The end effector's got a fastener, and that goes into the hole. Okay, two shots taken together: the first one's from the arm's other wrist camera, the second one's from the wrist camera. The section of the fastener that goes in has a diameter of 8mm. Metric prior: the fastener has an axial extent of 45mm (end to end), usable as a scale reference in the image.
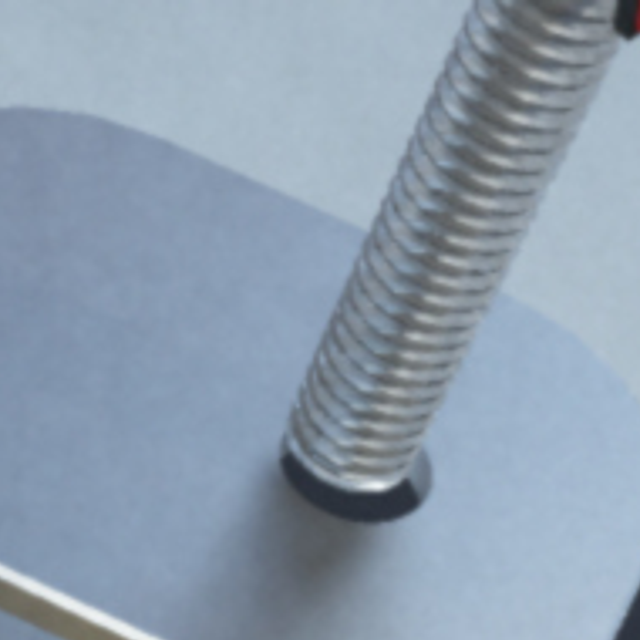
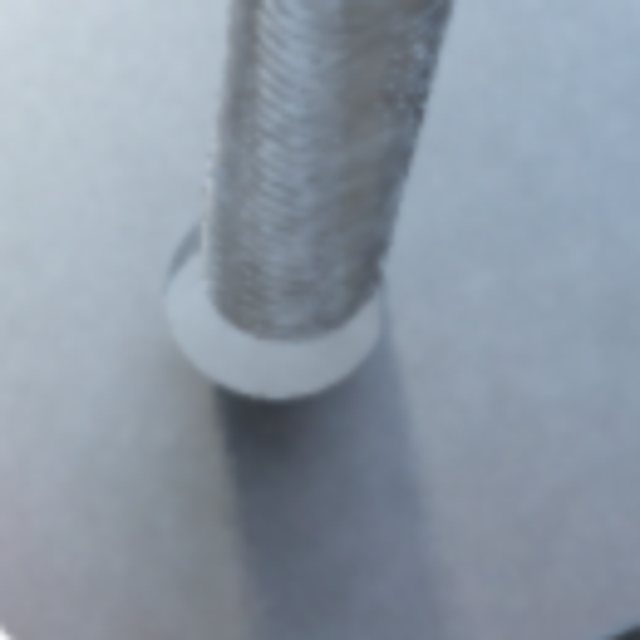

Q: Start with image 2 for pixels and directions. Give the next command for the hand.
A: Swing the fastener's rear end 7.4° farther from the camera, pivoting on its tip. Move the fastener 1.0 mm closer to the camera. Then slide it straight in.
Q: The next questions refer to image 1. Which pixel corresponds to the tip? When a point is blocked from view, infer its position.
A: (346, 447)
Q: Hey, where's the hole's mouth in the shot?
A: (356, 464)
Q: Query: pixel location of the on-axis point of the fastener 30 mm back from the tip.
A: (550, 14)
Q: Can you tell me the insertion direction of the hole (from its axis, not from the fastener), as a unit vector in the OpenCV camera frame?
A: [-0.17, 0.54, 0.82]
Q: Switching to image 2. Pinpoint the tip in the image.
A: (289, 256)
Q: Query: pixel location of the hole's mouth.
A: (276, 295)
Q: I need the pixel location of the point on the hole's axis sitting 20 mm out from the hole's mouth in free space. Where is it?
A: (330, 44)
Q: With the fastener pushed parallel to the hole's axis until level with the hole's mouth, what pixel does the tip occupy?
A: (285, 273)
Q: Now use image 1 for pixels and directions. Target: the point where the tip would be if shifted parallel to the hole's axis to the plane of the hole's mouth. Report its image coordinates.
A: (340, 465)
